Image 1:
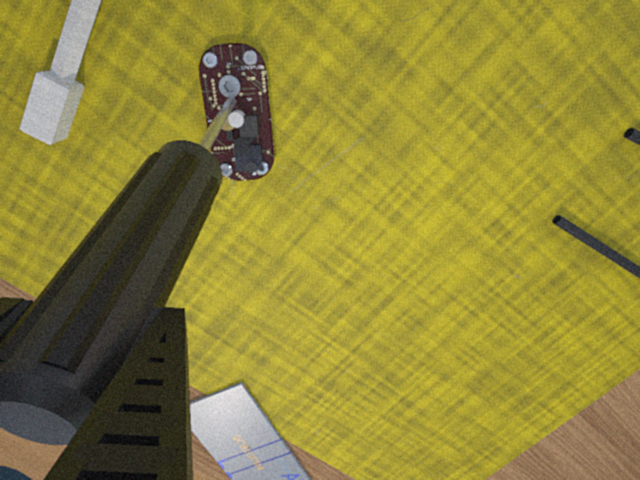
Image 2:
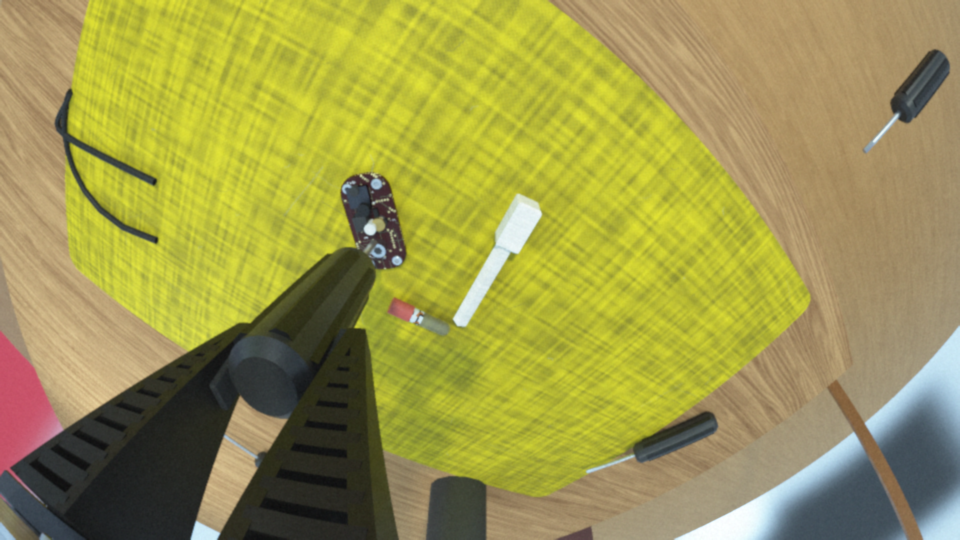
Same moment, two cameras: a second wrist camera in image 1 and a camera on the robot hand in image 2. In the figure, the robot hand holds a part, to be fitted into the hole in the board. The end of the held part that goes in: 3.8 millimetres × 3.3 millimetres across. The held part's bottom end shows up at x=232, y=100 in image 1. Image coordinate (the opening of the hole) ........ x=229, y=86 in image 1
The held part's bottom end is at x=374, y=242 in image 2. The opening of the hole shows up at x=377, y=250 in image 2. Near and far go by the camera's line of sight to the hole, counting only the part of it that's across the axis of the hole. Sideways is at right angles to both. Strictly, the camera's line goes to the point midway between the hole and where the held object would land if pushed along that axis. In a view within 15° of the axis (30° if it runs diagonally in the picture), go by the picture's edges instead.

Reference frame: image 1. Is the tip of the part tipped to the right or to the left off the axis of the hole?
Right
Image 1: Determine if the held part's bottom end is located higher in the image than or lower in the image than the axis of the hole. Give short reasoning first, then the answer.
Tip at x=232, y=100, hole at x=229, y=86
Gap along the axis ≈ 0.6 mm
Pushed straight in, it lands at x=232, y=100
Its miss has a component of 13.9 px toward the bottom of the picture
Scale that way ≈ 2.75 px/mm
Offset = 13.9 / 2.75 = 5.1 mm
=> Lower
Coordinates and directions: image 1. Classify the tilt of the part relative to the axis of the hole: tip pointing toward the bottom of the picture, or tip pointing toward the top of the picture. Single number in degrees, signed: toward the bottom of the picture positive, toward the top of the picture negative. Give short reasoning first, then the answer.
Tip at x=232, y=100
50 mm back along its center line: x=190, y=169
If it were straight, that would be at x=202, y=122
The difference has a component of 48.4 px toward the bottom of the picture
At about 3.51 px/mm, that's 48.4 / 3.51 = 13.8 mm
Its tail end leans asin(13.8 / 50) = 16° that way, so its tip points toward the top of the picture
=> -16
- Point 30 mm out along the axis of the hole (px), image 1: x=213, y=95
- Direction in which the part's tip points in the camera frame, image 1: [0.10, -0.64, 0.76]
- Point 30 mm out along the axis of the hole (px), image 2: x=362, y=285
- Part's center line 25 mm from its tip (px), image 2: x=364, y=255
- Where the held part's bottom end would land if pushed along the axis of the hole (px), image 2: x=374, y=242
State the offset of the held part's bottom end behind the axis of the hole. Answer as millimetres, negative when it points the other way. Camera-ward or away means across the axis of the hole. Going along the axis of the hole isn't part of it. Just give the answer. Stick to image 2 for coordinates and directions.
-3.8
